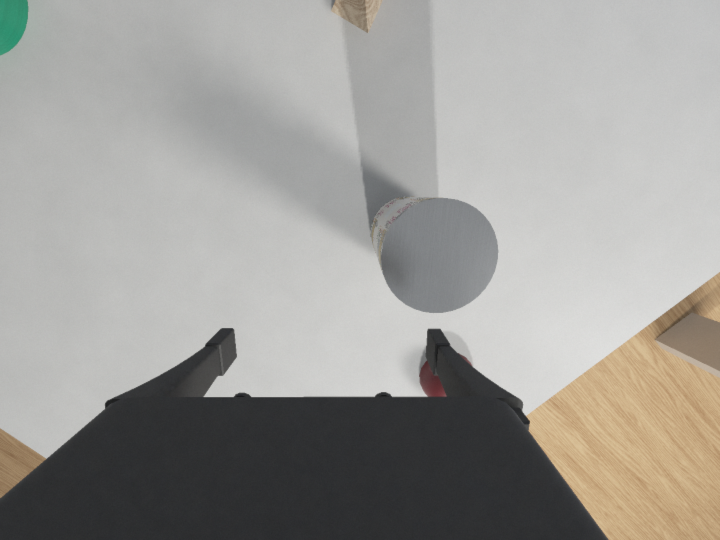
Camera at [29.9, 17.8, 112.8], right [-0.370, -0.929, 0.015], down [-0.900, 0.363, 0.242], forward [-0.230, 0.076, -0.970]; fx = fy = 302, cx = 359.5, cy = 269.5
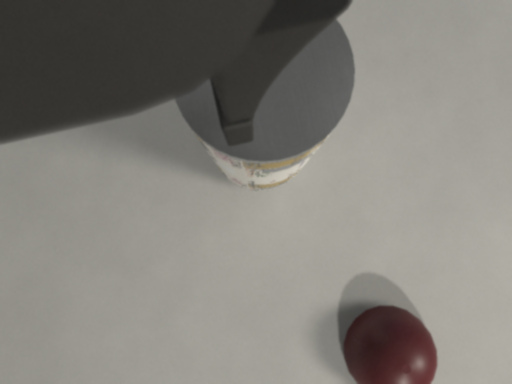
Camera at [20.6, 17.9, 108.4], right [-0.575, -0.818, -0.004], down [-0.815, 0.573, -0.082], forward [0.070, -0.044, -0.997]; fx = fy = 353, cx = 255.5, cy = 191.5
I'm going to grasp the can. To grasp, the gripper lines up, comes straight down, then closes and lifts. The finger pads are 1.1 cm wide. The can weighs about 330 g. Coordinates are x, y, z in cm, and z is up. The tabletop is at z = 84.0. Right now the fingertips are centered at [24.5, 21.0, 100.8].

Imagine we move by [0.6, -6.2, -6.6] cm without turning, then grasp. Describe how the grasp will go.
It's held firmly, and lifts cleanly.
